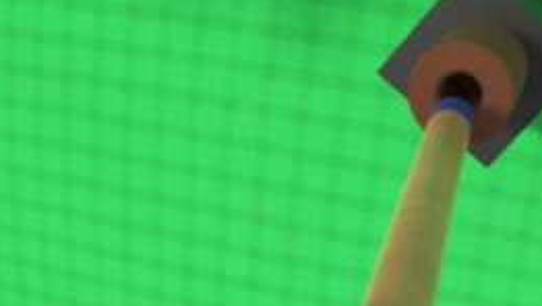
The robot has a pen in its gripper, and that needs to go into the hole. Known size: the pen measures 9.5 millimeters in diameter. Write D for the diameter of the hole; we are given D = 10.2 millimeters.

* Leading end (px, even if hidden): [453, 115]
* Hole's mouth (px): [460, 95]
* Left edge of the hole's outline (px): [438, 95]
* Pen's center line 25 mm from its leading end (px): [442, 149]
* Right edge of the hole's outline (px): [481, 94]
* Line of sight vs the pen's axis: 16.7°
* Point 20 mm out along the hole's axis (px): [444, 117]
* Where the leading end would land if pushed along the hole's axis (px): [454, 113]
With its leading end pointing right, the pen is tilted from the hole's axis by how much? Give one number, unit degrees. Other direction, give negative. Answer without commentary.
-5.1
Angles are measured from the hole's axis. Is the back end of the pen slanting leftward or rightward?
It slants rightward.
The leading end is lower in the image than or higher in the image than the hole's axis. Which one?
Lower
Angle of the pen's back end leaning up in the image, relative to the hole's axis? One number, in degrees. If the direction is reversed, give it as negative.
-1.2
